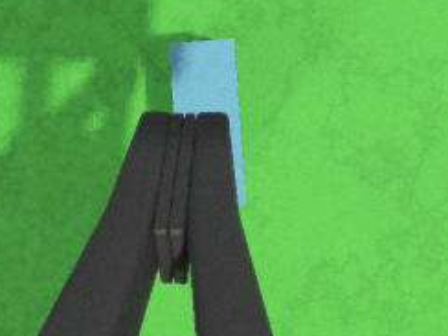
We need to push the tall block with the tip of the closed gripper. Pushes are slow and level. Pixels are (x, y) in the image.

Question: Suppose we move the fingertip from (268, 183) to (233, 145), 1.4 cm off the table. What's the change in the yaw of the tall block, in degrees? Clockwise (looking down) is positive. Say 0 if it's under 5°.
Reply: 10
